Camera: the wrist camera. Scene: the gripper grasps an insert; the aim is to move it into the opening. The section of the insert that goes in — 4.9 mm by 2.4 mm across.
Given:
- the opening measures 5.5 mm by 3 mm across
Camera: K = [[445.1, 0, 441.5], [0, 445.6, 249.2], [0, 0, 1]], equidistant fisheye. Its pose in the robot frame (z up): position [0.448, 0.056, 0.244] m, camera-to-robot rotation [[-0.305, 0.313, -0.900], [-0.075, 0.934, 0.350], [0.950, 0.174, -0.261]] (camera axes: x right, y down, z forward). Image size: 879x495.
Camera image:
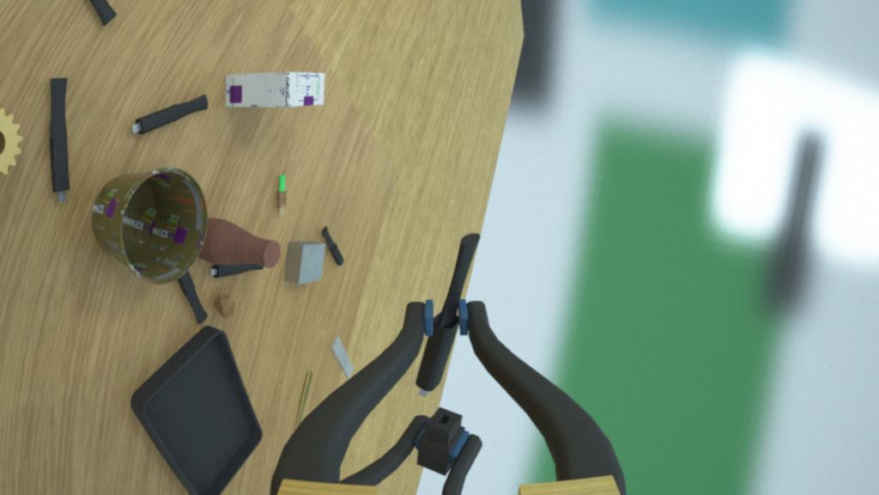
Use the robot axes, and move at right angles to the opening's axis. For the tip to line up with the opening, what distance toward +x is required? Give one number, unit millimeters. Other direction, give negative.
-2.4
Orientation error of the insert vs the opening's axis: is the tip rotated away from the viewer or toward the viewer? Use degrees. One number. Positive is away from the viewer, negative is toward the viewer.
4.3
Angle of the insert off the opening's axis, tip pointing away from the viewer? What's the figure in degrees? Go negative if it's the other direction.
4.3
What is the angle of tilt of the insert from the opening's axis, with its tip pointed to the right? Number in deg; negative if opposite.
-8.6
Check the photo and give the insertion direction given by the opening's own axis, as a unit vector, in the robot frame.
[0.00, 1.00, -0.02]
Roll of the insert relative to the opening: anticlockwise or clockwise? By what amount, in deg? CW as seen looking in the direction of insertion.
Unclear from this view: somewhere between 7.0° clockwise and 22.0° anticlockwise. I'd look again from closer, or from another side.
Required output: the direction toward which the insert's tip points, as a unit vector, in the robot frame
[-0.03, 0.98, -0.18]
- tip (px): (424, 393)
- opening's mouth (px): (444, 419)
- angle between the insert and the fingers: 82.1°
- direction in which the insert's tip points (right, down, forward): [-0.23, 0.88, 0.42]
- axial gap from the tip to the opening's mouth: 12.6 mm
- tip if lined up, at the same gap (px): (447, 395)
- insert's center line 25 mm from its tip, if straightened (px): (429, 337)
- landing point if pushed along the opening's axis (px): (422, 417)
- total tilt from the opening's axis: 9.6°
